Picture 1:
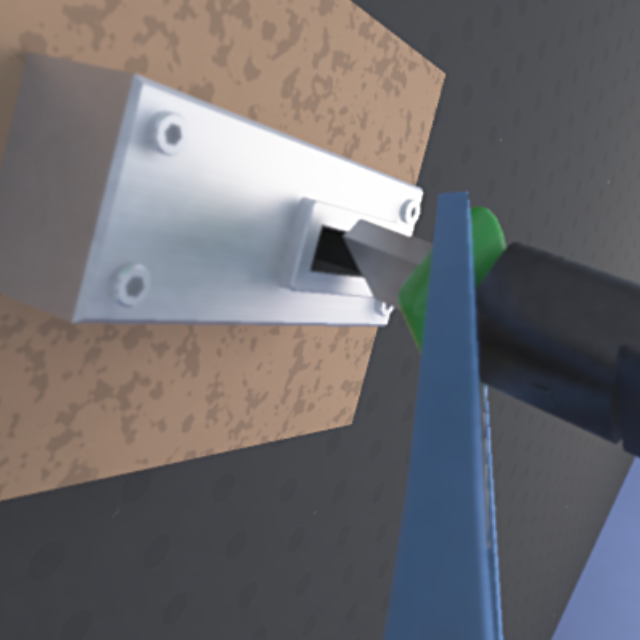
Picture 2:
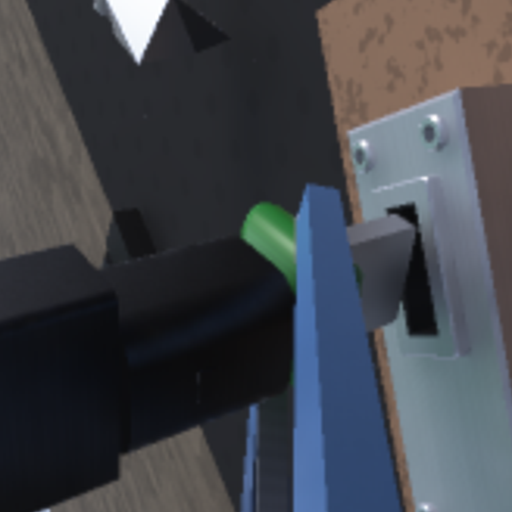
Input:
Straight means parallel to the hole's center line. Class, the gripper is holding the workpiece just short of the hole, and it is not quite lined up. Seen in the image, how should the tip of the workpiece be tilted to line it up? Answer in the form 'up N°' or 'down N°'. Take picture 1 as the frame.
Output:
down 4°

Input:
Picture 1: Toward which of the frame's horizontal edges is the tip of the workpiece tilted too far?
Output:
Toward the top edge

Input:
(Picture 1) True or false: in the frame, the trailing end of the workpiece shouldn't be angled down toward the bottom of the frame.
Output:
True

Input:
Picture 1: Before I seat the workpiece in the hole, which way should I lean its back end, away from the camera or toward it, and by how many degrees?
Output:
Away from the camera, by 4 degrees.

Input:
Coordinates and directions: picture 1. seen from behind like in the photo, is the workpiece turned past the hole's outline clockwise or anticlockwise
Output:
clockwise

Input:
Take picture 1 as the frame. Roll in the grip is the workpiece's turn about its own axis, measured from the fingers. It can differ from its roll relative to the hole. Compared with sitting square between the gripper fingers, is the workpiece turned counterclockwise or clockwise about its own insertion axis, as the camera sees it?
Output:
Counterclockwise

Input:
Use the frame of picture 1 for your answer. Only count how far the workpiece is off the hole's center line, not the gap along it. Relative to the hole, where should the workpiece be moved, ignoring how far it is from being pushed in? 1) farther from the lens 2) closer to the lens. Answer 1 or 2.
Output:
2

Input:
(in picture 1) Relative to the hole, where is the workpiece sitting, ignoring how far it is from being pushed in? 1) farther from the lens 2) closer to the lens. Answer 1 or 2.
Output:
1

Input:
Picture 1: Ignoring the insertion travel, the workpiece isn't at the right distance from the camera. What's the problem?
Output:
It's too far from the camera.
